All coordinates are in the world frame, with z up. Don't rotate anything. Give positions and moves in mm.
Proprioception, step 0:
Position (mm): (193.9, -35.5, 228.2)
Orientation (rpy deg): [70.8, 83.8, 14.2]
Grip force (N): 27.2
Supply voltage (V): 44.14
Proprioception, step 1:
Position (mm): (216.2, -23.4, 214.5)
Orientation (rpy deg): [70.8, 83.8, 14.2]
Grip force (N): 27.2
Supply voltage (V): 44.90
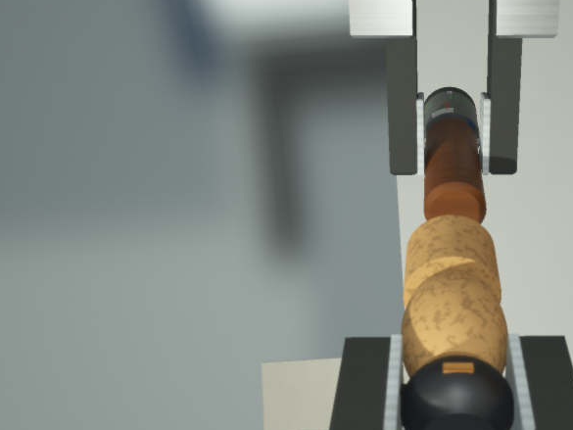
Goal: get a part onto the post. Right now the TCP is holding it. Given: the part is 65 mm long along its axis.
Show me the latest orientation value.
[70.8, 83.8, 14.2]
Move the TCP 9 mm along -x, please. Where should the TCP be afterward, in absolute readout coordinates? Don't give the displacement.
(207.2, -23.4, 214.5)
